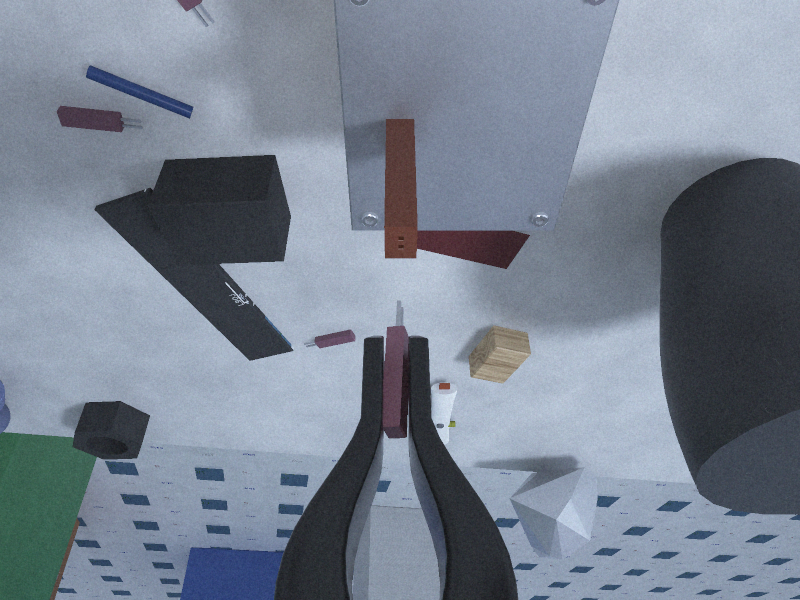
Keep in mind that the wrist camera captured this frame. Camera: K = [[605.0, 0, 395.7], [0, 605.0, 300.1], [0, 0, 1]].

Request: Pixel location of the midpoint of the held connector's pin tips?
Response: x=400, y=304

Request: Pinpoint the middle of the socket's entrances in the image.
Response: x=400, y=243

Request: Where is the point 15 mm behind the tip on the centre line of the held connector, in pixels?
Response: x=397, y=369

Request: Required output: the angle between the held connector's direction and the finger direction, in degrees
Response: 6.0°

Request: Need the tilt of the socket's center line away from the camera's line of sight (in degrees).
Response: 45.5°

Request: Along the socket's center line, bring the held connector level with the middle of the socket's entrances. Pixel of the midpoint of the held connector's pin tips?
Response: x=400, y=263

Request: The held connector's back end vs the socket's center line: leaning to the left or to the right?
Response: Left

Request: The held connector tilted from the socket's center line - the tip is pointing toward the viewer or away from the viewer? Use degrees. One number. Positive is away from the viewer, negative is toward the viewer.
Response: -5.2

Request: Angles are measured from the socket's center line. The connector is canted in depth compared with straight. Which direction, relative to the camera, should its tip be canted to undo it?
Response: Away from the camera

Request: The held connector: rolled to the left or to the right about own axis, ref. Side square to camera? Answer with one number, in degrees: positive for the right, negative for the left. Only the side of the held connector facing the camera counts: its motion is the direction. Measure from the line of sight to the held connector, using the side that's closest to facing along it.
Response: -13.6

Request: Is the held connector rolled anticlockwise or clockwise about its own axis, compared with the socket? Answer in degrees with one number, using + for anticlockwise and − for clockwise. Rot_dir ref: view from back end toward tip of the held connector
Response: 12.2

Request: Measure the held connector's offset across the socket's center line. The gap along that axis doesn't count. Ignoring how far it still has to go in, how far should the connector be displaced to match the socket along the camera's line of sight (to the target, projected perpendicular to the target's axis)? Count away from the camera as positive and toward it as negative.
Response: -6 mm

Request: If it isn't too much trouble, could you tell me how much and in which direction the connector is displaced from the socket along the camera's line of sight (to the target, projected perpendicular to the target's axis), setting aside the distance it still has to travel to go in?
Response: 6 mm away from the camera

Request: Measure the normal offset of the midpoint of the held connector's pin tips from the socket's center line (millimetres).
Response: 6 mm
